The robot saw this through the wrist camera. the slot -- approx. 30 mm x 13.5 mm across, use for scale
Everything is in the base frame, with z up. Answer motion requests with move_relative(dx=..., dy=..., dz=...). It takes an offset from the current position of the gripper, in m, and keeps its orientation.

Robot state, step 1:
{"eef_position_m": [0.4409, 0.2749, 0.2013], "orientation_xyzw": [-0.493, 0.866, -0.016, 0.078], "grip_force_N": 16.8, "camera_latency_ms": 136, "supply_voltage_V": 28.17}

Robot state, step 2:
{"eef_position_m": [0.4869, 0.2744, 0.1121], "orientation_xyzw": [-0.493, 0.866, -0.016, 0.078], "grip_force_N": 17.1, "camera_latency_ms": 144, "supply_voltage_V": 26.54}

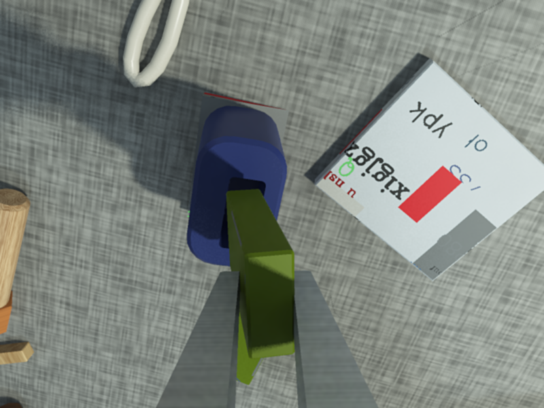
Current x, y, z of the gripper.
[0.4869, 0.2744, 0.1121]

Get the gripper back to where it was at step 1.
move_relative(dx=-0.0460, dy=0.0005, dz=0.0892)

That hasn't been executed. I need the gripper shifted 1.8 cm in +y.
move_relative(dx=0.0000, dy=0.0180, dz=0.0000)
